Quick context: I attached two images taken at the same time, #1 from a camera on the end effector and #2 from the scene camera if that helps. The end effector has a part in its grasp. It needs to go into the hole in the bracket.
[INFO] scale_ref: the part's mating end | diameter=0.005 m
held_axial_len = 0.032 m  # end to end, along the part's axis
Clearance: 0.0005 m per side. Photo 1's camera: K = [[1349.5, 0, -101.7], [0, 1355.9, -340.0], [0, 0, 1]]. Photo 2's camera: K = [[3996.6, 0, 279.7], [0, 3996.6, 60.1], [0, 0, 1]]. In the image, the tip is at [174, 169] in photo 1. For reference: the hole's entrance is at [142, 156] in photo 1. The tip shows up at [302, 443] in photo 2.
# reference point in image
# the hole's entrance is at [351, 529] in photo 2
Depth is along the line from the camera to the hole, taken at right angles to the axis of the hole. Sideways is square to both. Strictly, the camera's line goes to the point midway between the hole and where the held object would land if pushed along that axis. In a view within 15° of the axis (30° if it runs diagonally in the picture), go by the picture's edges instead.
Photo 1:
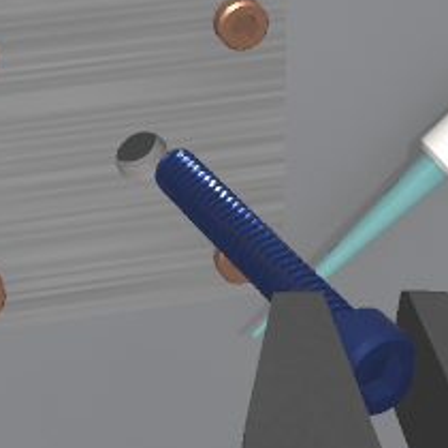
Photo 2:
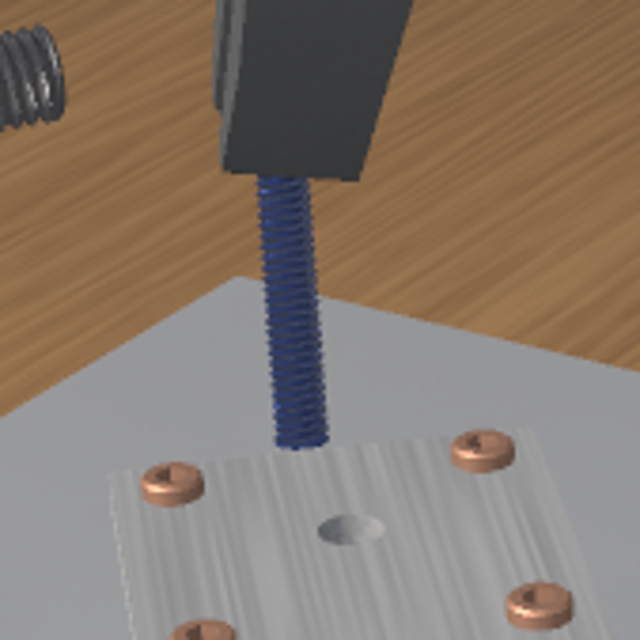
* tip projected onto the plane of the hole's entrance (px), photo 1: [147, 125]
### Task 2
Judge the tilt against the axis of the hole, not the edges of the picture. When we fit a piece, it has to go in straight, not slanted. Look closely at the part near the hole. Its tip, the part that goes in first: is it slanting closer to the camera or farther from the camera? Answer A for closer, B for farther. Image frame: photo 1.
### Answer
A
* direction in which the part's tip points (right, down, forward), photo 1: [-0.35, -0.19, 0.92]
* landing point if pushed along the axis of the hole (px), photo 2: [308, 531]
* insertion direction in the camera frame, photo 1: [-0.15, -0.20, 0.97]
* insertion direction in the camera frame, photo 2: [0.06, 0.93, 0.35]
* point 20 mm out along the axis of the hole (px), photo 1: [208, 272]
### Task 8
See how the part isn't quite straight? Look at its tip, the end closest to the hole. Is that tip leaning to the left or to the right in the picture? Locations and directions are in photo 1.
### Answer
Left
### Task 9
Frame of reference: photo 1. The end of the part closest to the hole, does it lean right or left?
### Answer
It leans left.
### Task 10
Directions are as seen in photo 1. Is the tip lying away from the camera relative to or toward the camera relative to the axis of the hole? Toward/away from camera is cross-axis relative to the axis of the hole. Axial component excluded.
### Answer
toward
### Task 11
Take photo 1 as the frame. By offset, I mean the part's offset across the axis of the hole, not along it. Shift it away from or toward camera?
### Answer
Away
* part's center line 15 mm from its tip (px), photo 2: [289, 276]
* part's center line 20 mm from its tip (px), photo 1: [293, 287]
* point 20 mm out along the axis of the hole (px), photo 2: [338, 324]
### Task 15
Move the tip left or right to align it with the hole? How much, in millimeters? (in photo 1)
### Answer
left, 2.3 mm
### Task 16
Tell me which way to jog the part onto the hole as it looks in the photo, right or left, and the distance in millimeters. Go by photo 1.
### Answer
Left, 2.3 millimeters
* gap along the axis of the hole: 8.7 mm
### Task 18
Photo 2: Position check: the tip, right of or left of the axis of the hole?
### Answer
left
